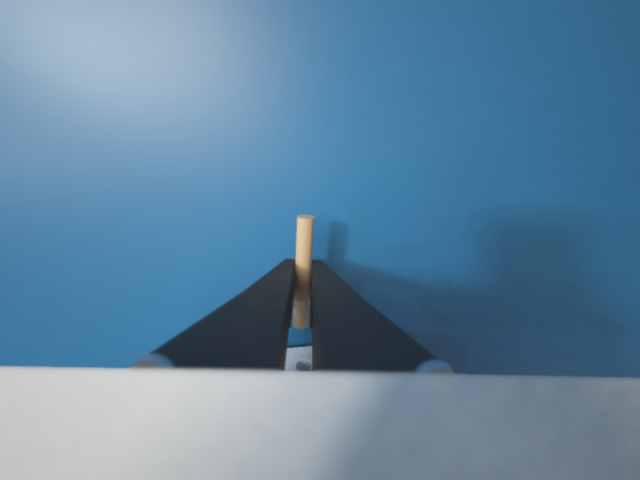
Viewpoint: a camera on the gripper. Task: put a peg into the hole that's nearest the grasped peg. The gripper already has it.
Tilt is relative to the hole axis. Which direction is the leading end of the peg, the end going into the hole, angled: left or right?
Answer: left

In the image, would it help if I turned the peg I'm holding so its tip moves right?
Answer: Yes

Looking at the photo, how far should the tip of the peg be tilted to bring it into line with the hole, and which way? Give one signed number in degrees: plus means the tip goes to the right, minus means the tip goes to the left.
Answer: 6.6°
